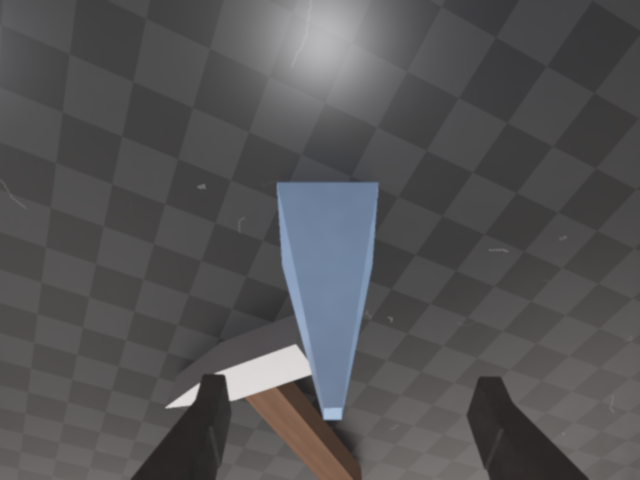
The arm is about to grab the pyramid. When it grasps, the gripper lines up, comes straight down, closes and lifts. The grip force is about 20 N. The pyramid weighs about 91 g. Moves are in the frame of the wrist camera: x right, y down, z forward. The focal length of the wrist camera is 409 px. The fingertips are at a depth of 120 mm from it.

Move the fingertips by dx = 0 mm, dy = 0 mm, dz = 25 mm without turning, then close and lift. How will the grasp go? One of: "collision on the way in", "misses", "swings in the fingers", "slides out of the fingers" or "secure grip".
secure grip

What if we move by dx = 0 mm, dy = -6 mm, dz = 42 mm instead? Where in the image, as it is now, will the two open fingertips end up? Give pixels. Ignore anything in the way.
[252, 340] and [432, 341]

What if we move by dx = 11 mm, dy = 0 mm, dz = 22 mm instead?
[273, 370] and [478, 372]

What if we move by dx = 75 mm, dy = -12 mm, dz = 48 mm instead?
[438, 320] and [610, 321]

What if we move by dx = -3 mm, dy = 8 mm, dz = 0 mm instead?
[217, 421] and [460, 423]

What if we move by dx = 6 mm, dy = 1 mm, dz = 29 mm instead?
[263, 367] and [458, 369]

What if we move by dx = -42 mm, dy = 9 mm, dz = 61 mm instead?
[165, 363] and [326, 364]
